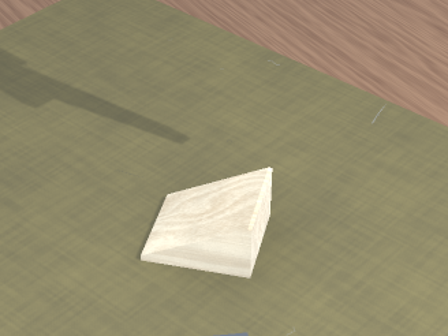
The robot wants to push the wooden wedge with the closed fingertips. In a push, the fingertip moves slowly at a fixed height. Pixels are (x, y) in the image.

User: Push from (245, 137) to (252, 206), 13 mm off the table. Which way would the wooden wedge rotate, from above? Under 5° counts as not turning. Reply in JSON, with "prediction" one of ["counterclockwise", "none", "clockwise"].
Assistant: {"prediction": "clockwise"}
